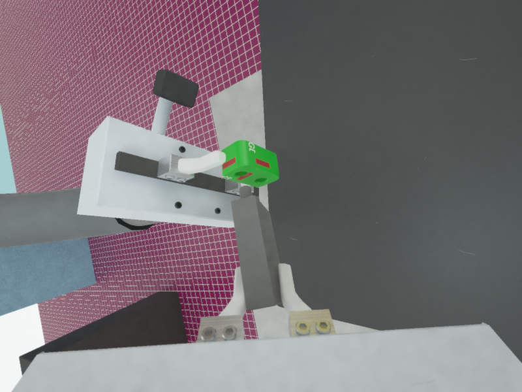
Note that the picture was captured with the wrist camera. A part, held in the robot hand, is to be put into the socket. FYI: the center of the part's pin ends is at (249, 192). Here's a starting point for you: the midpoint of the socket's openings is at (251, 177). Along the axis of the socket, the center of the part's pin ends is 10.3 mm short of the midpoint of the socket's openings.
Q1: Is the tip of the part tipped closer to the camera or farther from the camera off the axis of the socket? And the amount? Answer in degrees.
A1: farther, 4°
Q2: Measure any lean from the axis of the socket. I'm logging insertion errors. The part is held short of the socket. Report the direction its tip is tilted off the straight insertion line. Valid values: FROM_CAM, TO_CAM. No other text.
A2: FROM_CAM
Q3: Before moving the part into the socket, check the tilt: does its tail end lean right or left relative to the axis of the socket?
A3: right
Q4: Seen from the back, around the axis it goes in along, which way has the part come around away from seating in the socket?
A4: Clockwise
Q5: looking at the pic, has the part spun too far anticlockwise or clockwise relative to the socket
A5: clockwise
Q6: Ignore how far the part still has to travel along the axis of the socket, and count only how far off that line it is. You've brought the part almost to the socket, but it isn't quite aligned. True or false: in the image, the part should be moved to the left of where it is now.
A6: False
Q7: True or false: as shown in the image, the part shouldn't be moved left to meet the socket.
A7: True
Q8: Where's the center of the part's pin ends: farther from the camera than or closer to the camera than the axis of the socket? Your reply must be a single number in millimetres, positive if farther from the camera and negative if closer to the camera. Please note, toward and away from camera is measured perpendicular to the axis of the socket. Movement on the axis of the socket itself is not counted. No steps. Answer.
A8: -2.3
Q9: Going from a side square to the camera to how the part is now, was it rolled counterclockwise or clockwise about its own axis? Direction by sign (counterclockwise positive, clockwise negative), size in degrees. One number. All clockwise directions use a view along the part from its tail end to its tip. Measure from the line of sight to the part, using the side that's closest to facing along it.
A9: +14
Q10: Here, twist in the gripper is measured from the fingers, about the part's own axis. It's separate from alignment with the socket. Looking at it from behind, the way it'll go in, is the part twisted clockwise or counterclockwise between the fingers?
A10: counterclockwise
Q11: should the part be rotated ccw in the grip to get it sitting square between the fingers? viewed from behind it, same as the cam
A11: no
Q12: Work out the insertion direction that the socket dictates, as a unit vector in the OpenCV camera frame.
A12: [-0.11, -0.95, 0.30]
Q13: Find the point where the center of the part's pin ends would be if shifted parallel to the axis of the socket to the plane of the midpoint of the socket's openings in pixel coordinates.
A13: (248, 176)
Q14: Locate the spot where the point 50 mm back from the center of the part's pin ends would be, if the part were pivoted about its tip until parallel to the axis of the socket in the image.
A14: (258, 281)
